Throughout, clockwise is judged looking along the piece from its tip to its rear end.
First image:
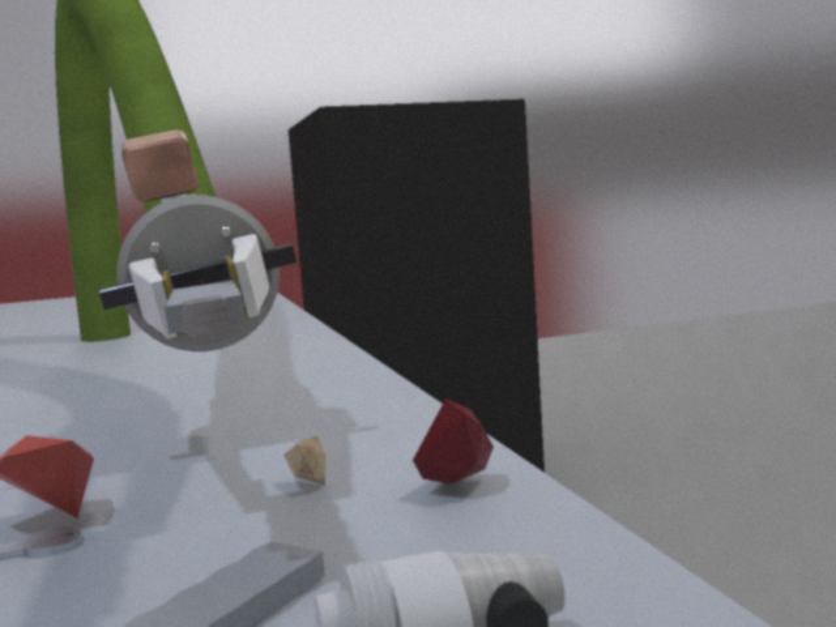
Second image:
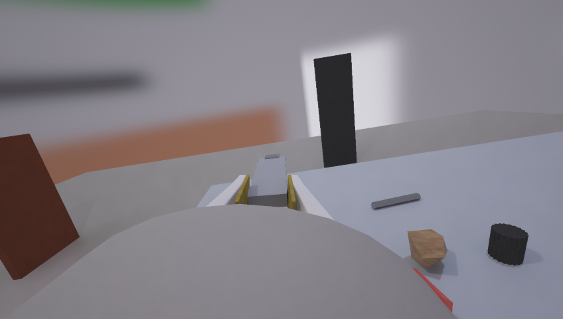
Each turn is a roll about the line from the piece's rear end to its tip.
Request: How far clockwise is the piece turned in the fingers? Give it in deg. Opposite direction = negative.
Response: +5
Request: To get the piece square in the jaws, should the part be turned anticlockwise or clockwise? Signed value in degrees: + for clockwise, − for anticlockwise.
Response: -5
